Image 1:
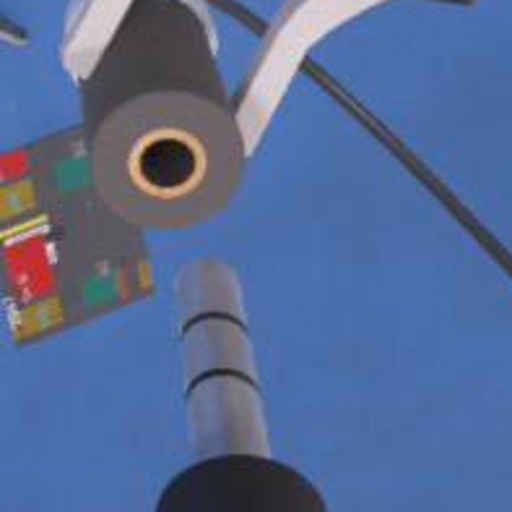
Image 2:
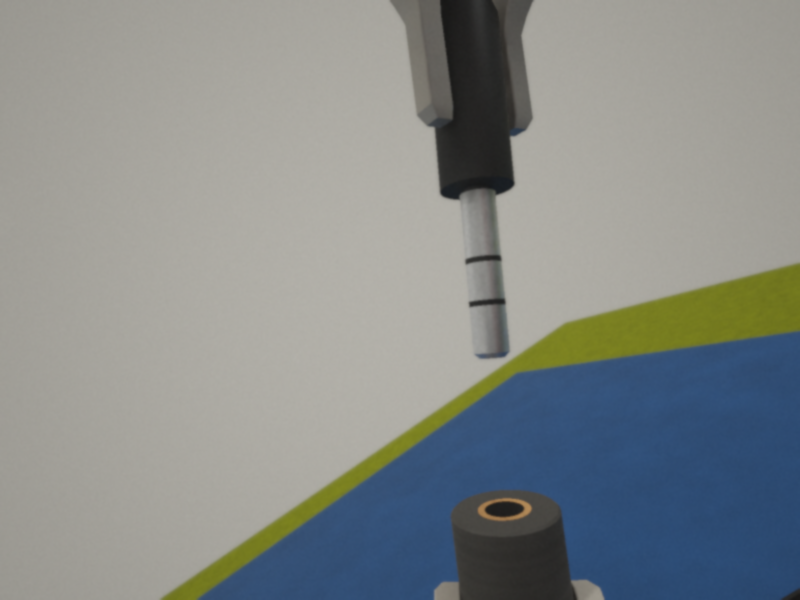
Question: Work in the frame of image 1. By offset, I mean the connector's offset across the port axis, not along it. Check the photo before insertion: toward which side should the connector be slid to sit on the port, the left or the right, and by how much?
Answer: The left, 1.1 mm
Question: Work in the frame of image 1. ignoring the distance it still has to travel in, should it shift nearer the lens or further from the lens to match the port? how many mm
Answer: further from the lens, 2.7 mm
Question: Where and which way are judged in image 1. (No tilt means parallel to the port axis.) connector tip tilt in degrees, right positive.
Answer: 3
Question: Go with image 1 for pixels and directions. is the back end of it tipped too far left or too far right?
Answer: left
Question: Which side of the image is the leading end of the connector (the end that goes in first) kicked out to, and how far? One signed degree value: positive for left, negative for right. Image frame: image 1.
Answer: -3°
